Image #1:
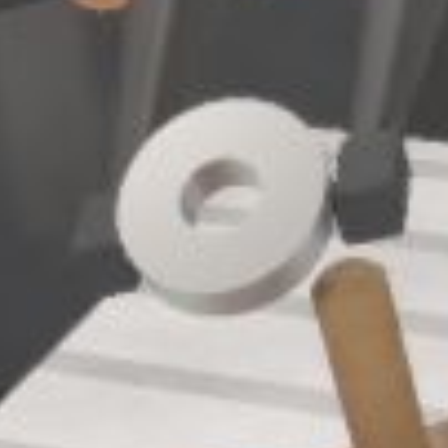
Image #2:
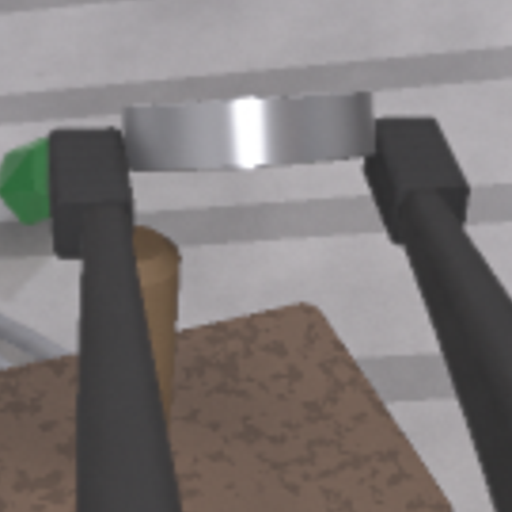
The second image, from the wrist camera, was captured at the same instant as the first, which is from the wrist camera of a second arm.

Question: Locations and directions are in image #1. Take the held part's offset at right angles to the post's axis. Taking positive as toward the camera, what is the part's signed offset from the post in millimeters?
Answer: -2.4 mm
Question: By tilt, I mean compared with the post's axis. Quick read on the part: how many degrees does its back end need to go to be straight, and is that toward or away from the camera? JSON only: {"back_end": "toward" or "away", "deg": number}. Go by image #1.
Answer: {"back_end": "away", "deg": 33}
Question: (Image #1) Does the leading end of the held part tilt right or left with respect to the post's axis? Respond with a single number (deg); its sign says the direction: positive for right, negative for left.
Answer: 5
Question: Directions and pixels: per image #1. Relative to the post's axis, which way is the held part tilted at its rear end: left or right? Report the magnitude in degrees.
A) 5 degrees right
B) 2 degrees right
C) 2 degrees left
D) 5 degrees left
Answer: D
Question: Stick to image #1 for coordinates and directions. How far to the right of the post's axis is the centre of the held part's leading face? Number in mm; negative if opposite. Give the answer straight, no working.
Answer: -12.9
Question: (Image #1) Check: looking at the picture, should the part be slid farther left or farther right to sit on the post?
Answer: Farther right
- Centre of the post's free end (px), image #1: [344, 269]
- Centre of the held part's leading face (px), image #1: [233, 222]
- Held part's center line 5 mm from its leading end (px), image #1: [224, 204]
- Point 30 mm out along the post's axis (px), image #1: [291, 65]
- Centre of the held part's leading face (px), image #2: [250, 161]
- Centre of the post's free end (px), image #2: [135, 243]
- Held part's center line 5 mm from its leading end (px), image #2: [248, 118]
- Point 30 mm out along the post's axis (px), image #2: [143, 21]
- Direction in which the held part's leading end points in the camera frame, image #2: [0.06, 1.00, -0.01]
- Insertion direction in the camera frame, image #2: [0.03, 0.84, 0.54]
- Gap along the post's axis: 10.6 mm
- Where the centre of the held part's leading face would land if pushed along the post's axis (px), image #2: [244, 235]
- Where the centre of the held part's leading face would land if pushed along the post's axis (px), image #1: [253, 290]
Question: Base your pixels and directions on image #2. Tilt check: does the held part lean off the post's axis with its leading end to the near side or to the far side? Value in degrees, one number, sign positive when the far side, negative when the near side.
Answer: -33
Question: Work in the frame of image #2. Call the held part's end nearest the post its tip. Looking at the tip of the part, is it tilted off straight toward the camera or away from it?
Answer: Toward
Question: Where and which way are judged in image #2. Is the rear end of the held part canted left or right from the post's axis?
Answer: Left
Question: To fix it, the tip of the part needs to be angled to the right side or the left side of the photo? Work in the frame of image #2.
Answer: It needs to be angled to the left side.
